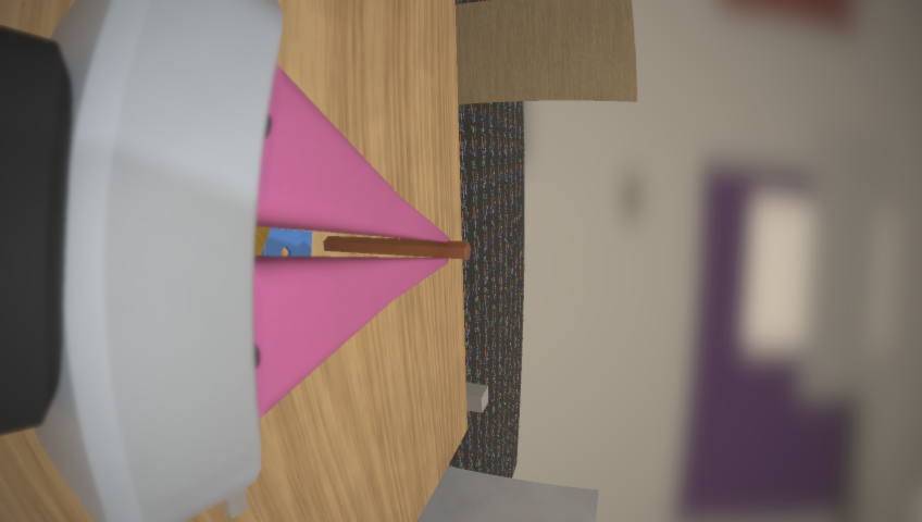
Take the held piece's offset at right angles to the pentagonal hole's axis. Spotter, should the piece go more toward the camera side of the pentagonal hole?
Yes

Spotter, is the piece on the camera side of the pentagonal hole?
No

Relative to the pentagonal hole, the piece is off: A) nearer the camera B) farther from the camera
B

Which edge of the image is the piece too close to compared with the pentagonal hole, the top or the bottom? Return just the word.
top

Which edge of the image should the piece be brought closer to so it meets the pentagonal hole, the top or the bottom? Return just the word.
bottom

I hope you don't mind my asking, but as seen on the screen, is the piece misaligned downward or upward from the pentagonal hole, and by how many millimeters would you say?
Upward, 6.5 mm
